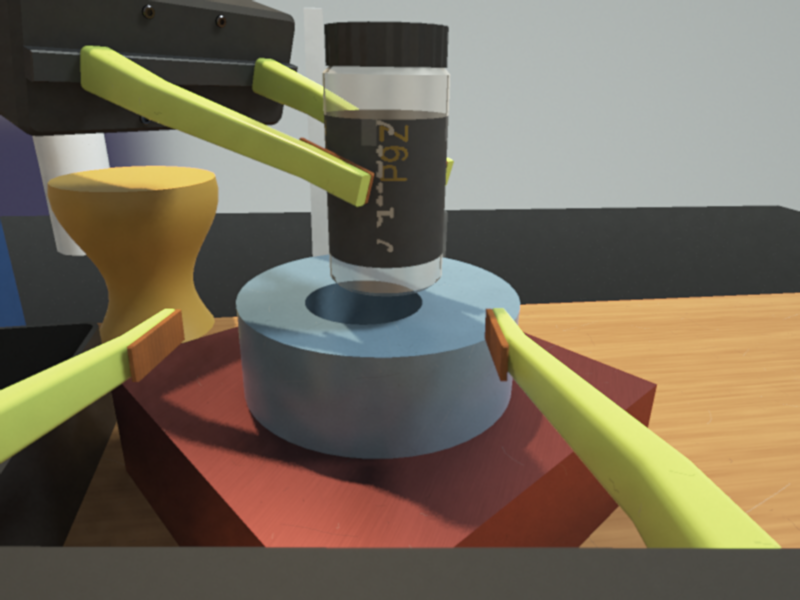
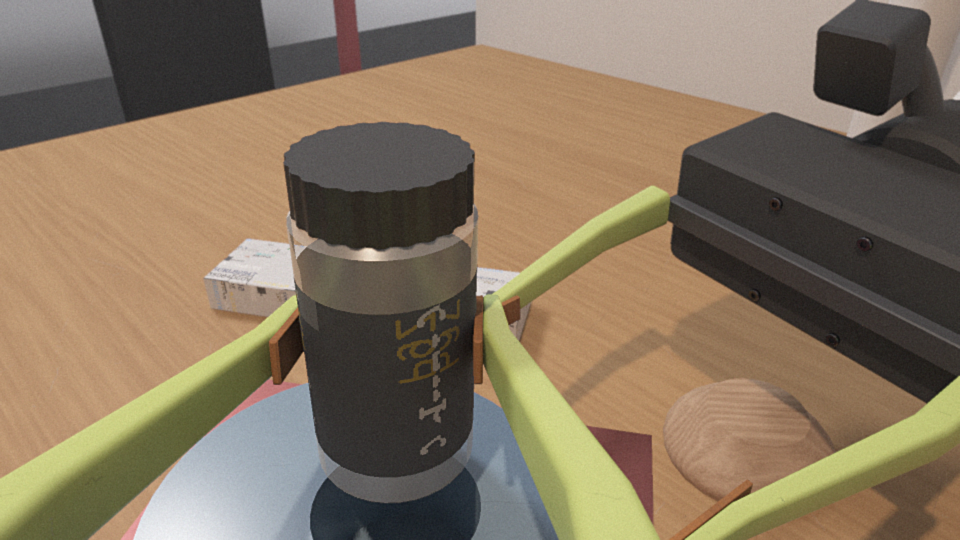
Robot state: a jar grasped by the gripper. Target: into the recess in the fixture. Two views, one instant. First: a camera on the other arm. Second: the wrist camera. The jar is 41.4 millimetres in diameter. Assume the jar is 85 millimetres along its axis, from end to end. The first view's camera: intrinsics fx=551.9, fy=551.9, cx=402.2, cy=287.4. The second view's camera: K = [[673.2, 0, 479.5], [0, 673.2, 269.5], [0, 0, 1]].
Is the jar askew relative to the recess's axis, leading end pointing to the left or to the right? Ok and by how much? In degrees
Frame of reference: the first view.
Right, 1°
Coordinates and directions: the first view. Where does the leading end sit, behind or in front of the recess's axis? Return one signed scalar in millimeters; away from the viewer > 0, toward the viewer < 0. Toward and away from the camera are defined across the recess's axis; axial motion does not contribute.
-6.0
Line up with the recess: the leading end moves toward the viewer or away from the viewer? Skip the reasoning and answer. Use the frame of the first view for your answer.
Away
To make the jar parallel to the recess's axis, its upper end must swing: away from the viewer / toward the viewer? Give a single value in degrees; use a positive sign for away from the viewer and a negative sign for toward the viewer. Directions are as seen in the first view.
1
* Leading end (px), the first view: (385, 276)
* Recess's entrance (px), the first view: (364, 300)
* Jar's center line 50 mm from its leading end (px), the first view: (386, 138)
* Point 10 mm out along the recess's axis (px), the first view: (364, 276)
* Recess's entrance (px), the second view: (396, 506)
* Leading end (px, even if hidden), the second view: (396, 446)
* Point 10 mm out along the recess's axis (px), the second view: (394, 480)
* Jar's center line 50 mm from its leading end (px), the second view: (388, 292)
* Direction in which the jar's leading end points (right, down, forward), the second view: [-0.02, 0.86, 0.52]
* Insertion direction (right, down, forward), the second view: [0.00, 0.85, 0.52]
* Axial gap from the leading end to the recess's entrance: 11.9 mm
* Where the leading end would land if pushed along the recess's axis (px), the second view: (399, 476)
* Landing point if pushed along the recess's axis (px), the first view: (385, 306)
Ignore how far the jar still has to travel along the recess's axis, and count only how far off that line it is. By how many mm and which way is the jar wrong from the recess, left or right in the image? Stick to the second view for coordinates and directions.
1.5 mm right
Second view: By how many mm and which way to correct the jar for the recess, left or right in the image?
1.5 mm left
